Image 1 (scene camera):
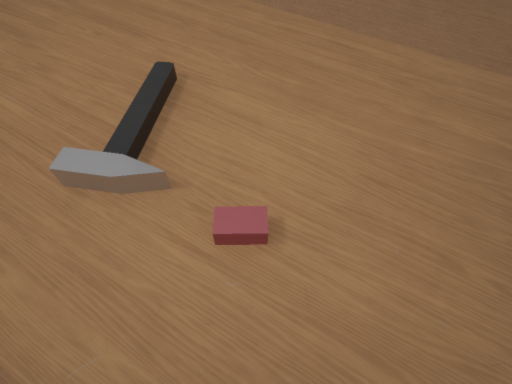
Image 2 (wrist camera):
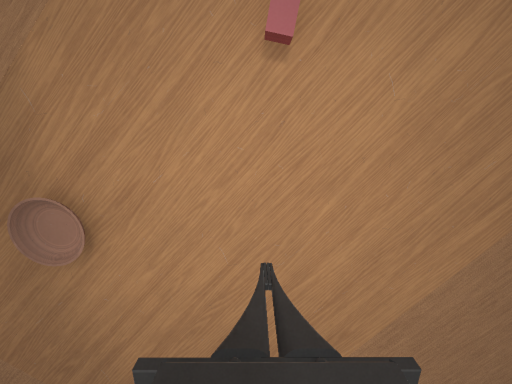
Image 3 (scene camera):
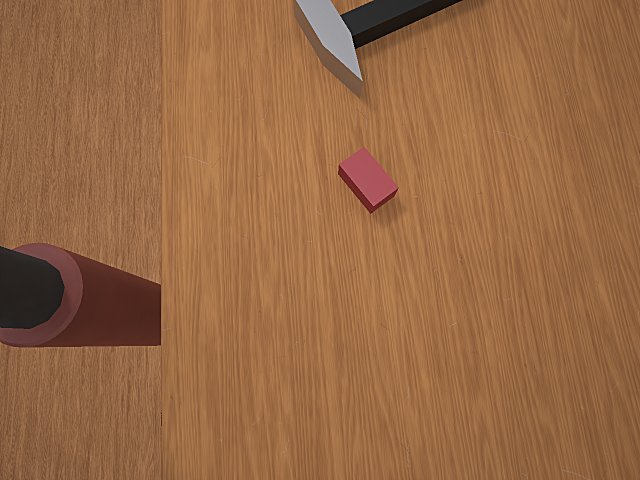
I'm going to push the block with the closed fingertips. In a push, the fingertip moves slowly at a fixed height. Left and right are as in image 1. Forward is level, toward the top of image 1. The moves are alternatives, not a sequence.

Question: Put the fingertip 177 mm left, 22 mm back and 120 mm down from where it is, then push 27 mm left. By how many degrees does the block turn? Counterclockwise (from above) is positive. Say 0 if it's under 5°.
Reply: 0

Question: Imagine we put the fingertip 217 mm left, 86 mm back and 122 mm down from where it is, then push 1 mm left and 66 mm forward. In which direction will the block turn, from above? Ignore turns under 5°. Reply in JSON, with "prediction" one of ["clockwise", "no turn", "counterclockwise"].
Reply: {"prediction": "counterclockwise"}
